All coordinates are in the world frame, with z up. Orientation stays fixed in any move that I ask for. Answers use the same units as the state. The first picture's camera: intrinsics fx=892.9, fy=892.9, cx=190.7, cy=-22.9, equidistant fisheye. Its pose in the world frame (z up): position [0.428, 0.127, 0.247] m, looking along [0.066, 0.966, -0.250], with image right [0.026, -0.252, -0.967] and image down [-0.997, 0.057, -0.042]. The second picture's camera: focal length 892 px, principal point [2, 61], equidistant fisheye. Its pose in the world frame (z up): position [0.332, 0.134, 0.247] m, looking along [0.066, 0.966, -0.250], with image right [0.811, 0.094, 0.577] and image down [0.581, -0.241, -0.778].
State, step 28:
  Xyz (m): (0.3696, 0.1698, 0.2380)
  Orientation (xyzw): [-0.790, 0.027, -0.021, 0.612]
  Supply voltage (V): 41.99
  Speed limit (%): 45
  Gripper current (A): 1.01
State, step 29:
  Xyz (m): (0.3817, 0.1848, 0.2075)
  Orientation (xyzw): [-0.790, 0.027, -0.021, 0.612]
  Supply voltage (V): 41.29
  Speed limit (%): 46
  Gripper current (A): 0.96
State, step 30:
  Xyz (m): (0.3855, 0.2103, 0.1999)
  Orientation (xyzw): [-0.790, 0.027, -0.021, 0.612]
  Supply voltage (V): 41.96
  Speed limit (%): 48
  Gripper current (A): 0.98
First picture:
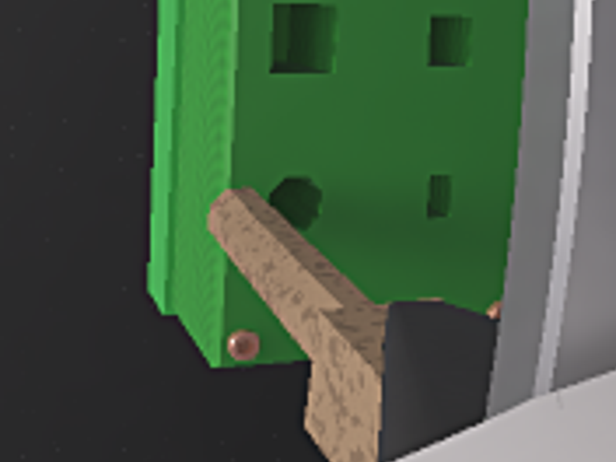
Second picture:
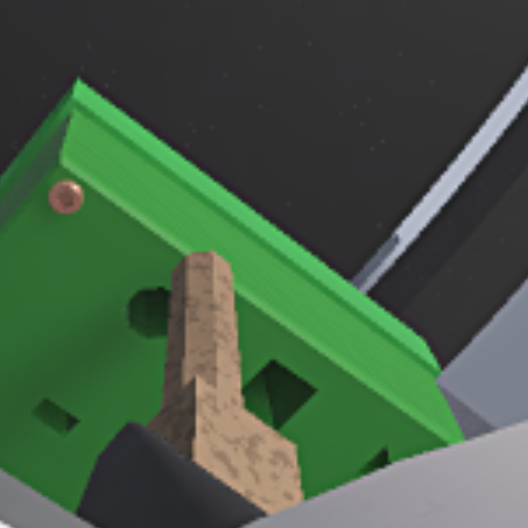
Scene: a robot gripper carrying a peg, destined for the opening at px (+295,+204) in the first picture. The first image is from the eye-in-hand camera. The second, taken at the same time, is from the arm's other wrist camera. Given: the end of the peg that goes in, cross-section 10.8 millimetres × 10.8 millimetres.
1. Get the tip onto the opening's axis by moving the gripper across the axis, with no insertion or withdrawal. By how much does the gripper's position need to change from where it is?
(-0.0002, 0.0000, -0.0138)

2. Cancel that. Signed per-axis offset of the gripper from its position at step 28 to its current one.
(0.0159, 0.0405, -0.0381)

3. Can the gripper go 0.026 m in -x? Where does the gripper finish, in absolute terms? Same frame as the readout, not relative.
(0.3595, 0.2103, 0.1999)
